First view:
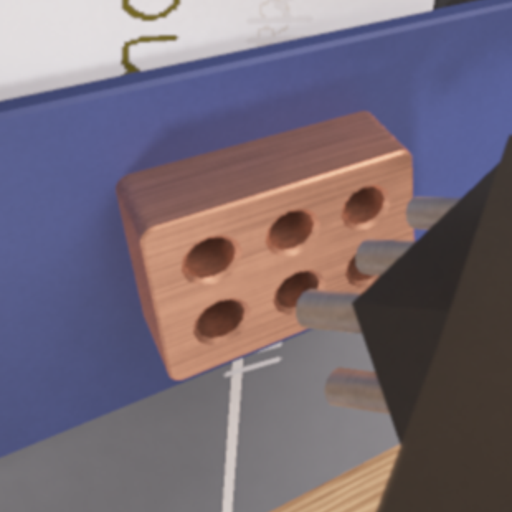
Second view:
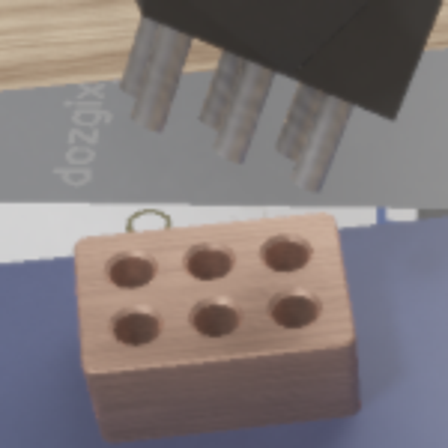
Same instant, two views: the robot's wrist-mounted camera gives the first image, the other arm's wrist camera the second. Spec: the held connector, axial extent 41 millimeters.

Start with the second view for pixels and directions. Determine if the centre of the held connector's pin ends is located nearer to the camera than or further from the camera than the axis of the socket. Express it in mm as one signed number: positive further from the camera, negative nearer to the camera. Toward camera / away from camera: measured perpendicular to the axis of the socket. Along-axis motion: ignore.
6.9
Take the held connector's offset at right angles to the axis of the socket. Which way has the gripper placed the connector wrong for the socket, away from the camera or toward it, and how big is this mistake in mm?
Away from the camera, 6.9 mm.
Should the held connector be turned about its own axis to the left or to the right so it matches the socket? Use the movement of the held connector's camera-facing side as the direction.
left
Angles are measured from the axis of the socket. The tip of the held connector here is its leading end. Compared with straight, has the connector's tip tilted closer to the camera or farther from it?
Closer to the camera.
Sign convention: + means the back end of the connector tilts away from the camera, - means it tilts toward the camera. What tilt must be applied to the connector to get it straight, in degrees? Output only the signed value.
-20
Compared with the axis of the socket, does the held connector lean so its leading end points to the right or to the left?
left
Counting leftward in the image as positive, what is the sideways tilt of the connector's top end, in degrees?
-29°
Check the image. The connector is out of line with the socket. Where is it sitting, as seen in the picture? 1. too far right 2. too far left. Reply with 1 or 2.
1
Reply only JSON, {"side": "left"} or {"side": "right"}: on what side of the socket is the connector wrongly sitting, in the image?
{"side": "right"}
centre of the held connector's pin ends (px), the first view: [379, 293]
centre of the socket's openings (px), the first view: [296, 263]
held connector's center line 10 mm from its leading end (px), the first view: [438, 298]
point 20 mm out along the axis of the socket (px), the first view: [350, 342]
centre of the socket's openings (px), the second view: [212, 288]
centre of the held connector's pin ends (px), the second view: [220, 139]
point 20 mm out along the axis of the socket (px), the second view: [193, 177]
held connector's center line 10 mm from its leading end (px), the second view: [245, 70]
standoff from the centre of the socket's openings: 20.3 mm
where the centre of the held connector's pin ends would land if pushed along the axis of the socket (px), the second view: [237, 253]
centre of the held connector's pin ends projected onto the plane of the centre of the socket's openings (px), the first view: [321, 217]
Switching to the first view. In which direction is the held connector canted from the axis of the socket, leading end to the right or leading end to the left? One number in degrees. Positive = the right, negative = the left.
-34
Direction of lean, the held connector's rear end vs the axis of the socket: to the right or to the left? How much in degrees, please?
right, 34°
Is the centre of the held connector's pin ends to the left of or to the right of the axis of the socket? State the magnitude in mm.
right, 6.9 mm
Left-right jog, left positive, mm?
6.9 mm
